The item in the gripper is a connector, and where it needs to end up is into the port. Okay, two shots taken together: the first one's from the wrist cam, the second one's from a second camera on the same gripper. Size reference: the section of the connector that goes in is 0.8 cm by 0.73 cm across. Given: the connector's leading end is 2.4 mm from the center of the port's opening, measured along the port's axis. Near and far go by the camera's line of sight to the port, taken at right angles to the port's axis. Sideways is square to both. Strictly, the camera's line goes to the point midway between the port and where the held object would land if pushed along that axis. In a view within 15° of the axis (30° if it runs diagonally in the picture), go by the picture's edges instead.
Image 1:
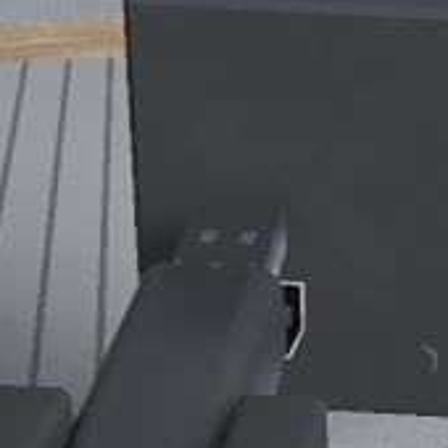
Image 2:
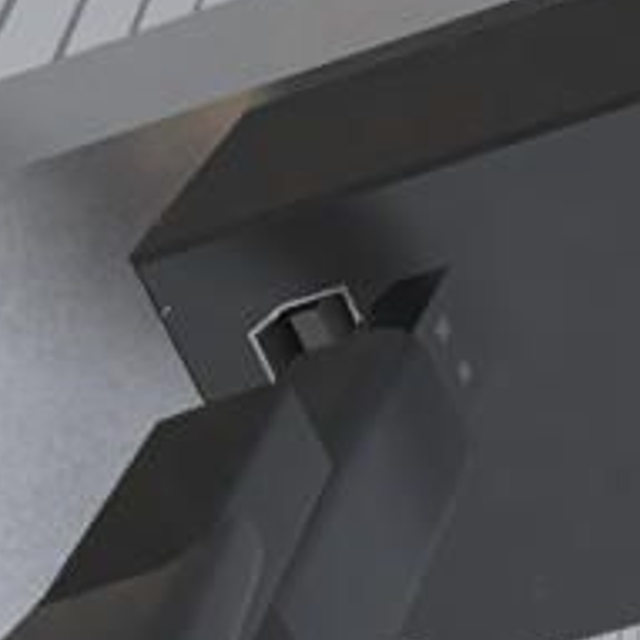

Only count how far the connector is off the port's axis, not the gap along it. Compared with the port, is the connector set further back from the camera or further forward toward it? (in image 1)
Further forward
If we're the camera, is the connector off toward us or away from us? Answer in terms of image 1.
toward us
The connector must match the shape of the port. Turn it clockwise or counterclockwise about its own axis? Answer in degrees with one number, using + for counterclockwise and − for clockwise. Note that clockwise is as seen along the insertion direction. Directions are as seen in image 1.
-1
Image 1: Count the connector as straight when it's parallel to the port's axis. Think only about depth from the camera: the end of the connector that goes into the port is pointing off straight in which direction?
Toward the camera
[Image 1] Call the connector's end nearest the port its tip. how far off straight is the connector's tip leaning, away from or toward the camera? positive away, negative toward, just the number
-4°
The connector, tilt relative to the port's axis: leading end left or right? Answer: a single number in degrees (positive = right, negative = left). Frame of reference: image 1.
-2
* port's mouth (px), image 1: [257, 318]
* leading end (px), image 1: [243, 237]
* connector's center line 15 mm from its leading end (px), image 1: [207, 334]
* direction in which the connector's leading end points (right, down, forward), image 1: [0.04, -0.44, 0.90]
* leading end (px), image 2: [429, 323]
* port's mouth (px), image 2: [318, 354]
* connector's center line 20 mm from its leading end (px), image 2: [343, 480]
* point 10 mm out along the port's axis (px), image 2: [281, 423]
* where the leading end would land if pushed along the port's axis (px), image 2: [436, 309]
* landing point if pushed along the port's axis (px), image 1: [248, 226]
